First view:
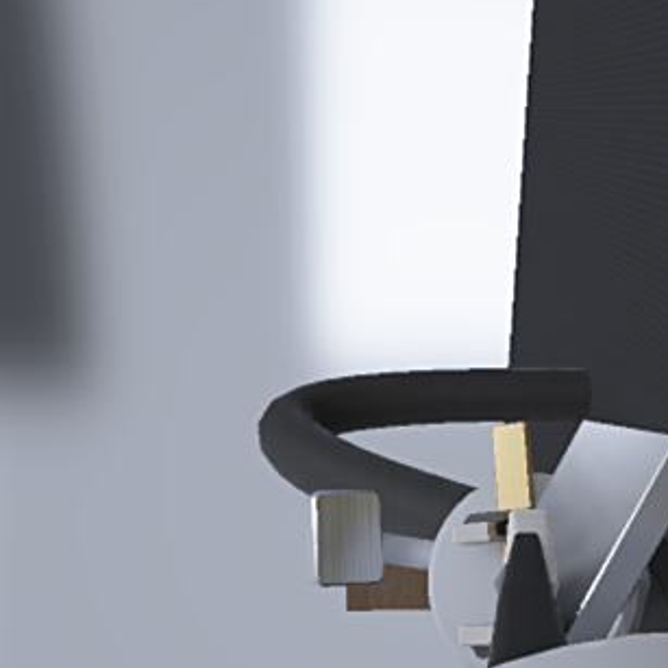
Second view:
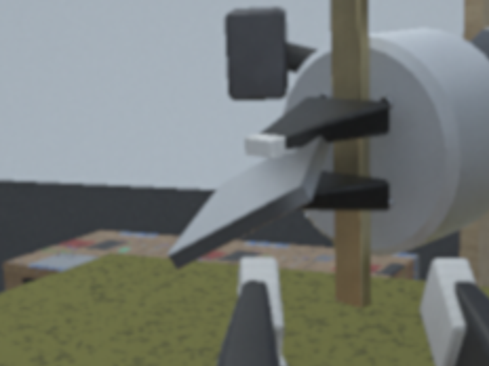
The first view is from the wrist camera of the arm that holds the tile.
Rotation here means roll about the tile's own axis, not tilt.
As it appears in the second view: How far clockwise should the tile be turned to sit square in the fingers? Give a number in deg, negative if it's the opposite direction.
27.8
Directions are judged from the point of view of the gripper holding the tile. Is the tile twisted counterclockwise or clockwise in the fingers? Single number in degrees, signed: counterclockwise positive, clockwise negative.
-27.8
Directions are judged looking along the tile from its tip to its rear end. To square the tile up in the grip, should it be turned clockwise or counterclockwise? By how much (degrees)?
27.8° clockwise
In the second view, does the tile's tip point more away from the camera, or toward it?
toward
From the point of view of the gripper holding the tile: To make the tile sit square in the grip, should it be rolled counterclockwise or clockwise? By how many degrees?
27.8° counterclockwise
